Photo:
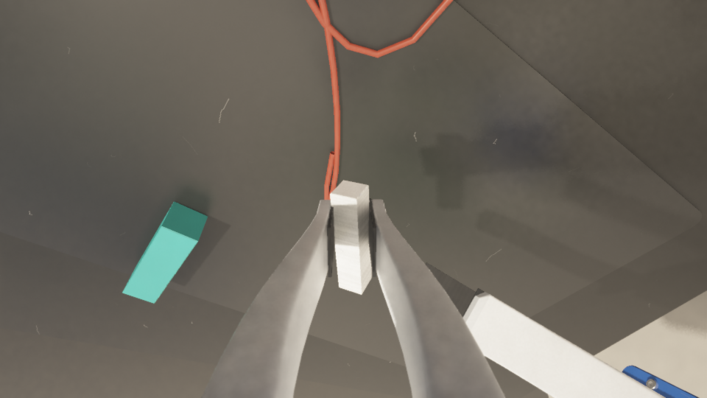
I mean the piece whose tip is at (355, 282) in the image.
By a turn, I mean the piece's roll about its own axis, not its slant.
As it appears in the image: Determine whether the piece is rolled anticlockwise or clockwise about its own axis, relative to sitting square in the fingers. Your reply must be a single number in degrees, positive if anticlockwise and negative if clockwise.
-26
